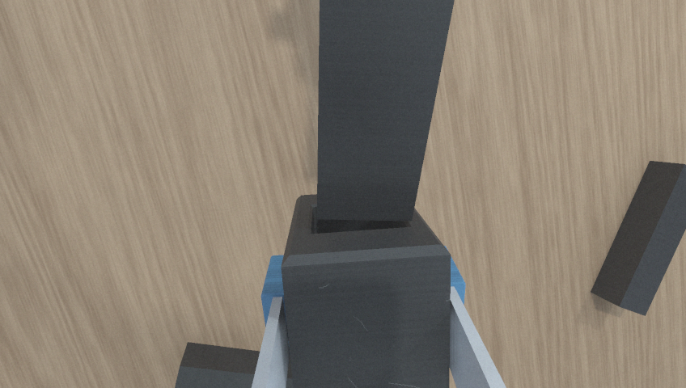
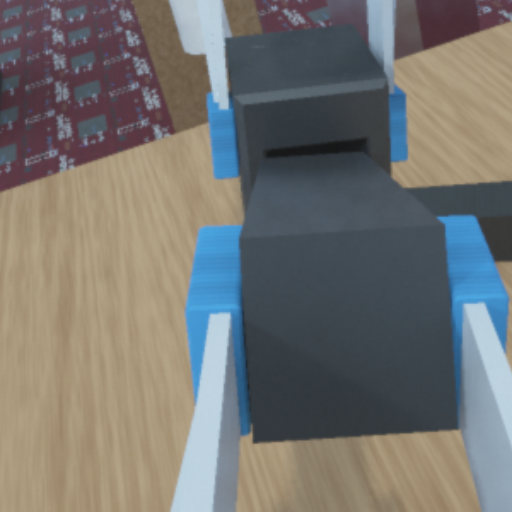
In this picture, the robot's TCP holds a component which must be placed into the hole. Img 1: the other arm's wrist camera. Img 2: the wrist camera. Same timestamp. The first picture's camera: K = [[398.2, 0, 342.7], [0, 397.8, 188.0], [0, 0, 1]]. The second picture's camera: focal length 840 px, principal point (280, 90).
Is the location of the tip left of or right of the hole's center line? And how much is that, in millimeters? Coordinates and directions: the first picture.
right, 2.5 mm
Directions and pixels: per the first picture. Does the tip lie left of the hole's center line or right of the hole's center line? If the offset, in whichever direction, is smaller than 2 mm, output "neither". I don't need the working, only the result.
right
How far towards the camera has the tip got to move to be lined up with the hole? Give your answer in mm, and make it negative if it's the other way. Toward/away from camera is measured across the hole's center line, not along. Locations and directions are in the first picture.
0.3
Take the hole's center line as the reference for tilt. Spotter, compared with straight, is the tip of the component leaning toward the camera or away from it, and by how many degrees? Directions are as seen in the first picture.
Away from the camera, 21°
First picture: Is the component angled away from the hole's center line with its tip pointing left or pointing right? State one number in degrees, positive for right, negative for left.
-6
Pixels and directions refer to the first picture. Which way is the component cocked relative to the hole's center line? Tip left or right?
left
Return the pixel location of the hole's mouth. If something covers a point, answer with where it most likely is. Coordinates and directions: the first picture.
(355, 214)
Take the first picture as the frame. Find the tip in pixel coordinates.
(361, 192)
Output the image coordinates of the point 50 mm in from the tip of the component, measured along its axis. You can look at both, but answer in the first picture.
(375, 44)
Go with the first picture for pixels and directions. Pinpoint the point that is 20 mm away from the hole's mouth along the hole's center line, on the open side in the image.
(352, 158)
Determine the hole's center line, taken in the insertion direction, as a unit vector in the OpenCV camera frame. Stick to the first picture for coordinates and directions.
[0.06, 0.97, 0.25]
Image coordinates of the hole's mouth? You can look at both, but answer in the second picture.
(320, 191)
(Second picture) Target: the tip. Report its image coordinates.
(315, 205)
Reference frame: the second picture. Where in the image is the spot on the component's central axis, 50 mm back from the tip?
(323, 236)
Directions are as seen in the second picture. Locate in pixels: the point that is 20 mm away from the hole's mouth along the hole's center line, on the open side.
(331, 224)
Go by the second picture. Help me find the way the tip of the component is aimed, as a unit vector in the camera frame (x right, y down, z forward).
[0.00, -0.01, 1.00]
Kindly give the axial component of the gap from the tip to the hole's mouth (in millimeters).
7.9 mm
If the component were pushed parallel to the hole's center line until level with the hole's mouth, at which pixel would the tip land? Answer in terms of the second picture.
(312, 192)
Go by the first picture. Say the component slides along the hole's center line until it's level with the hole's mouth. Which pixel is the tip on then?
(362, 213)
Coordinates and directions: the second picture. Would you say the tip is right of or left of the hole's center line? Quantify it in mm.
left, 2.5 mm
